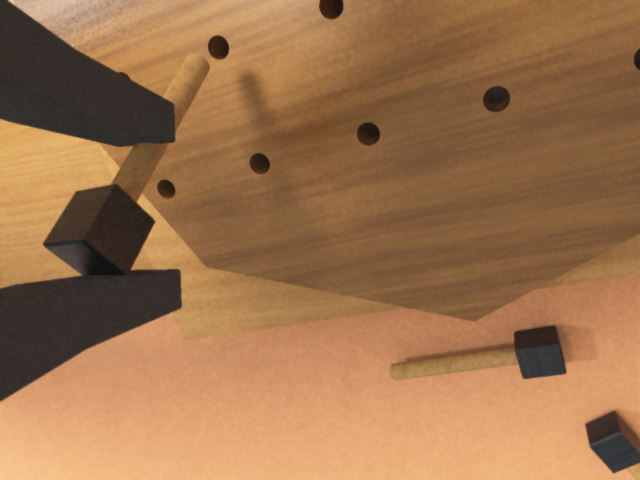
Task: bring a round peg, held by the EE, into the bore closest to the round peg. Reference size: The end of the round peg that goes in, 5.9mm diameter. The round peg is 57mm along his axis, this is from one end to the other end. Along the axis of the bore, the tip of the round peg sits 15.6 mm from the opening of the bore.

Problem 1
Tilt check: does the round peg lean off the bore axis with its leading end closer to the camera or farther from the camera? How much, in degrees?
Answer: closer, 7 degrees
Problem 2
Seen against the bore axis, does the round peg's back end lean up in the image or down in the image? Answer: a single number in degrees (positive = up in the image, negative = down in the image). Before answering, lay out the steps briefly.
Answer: Leading end at (199, 61)
50 mm back along its center line: (101, 231)
If it were straight, that would be at (48, 92)
The difference has a component of 153.9 px down in the image
At about 5.96 px/mm, that's 153.9 / 5.96 = 25.8 mm
Its back end leans asin(25.8 / 50) = 31° that way, so its leading end points up in the image
Final answer: -31
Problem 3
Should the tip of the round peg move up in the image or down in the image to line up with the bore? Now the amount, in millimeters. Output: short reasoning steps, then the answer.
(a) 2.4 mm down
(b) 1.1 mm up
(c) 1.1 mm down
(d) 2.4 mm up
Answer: Leading end at (199, 61), bore at (218, 47)
Gap along the axis ≈ 15.6 mm
Pushed straight in, it lands at (227, 56)
Its miss has a component of 10.0 px down in the image
Scale that way ≈ 4.1 px/mm
Offset = 10.0 / 4.1 = 2.4 mm
Final answer: d
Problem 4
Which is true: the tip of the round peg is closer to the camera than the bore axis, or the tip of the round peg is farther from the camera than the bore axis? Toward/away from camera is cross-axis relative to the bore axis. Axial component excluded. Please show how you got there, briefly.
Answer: Leading end at (199, 61), bore at (218, 47)
Gap along the axis ≈ 15.6 mm
Pushed straight in, it lands at (227, 56)
Its miss has a component of 6.6 px closer to the camera
Scale that way ≈ 3.48 px/mm
Offset = 6.6 / 3.48 = 1.9 mm
Final answer: closer
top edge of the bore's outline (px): (215, 35)
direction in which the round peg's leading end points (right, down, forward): [0.24, -0.81, 0.54]
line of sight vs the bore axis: 26 degrees
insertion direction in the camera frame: [0.28, -0.38, 0.88]
